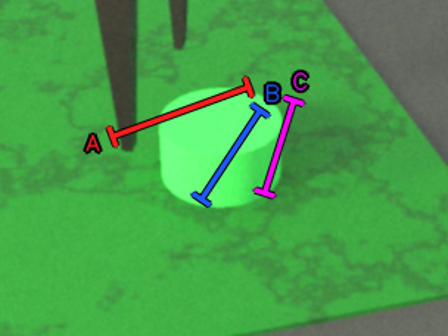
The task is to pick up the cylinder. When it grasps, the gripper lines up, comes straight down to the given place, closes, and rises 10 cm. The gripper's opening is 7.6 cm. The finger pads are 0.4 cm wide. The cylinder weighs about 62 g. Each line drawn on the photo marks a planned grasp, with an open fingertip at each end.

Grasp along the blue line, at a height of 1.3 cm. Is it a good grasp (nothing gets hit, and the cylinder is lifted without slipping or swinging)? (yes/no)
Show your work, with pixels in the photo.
Open fingertips: [201, 199] and [260, 110]
Way in: clear.
The fingers overlap it by 1.5 cm from their tips.
Width at the pads: 5.4 cm
Once gripped, the pads press on it about 5° from head-on.
Weight: about 62 g
Center of mass: [220, 145], 0.6 cm horizontally from the middle of where it's gripped
The pads can hold that.
Answer: yes
